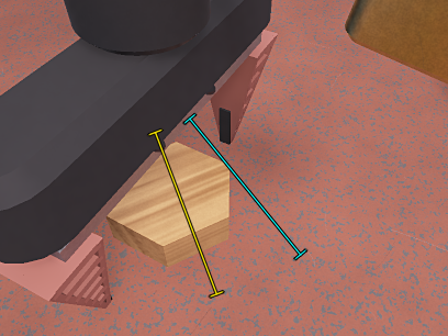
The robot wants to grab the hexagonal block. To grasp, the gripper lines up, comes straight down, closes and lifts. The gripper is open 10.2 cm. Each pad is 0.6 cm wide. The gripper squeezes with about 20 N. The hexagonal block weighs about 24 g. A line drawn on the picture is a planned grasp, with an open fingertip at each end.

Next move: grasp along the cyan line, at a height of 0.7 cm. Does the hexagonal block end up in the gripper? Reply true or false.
false
